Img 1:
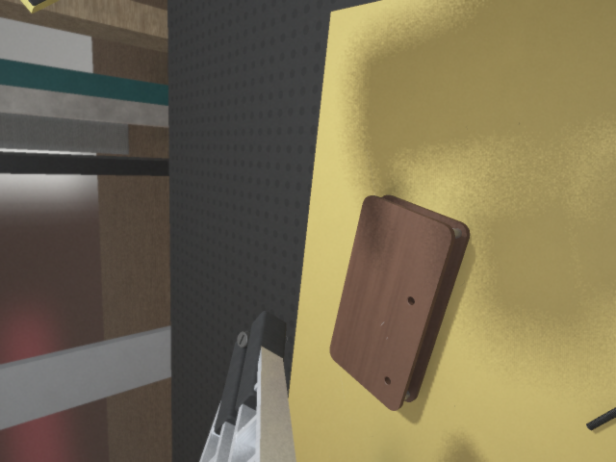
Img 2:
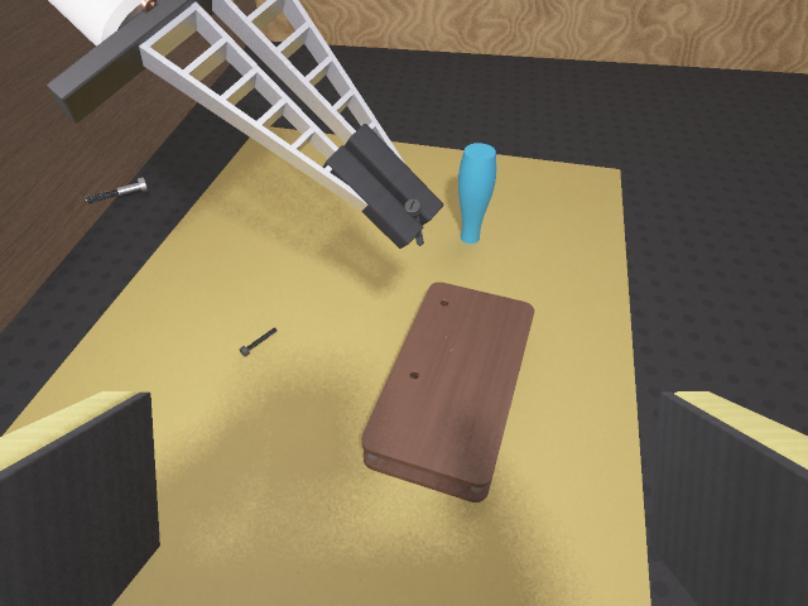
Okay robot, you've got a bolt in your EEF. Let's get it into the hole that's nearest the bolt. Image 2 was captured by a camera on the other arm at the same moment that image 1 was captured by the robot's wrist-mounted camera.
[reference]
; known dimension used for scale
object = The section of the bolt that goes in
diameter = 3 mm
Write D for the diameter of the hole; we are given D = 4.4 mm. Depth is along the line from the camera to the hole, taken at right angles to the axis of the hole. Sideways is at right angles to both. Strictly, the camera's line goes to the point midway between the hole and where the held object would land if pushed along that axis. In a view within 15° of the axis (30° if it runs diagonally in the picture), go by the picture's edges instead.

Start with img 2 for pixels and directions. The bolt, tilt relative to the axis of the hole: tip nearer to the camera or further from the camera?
further
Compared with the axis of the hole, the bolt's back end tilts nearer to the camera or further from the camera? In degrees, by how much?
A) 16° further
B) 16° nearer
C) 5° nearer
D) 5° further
B
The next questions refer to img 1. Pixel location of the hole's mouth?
(410, 301)
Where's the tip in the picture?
(285, 339)
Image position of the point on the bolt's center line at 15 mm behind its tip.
(258, 339)
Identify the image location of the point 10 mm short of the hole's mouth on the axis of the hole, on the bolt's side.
(399, 304)
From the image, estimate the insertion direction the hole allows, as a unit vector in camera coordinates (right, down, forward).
[0.77, -0.07, 0.64]
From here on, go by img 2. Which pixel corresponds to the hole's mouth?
(414, 374)
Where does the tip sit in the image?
(420, 243)
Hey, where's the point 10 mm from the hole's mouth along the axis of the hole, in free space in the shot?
(414, 362)
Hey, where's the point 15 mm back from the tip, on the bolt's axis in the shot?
(415, 219)
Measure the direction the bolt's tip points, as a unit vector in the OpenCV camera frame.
[0.14, 0.45, 0.88]
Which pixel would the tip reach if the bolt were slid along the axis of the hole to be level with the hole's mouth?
(416, 374)
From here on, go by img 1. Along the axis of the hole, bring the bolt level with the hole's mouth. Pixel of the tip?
(409, 301)
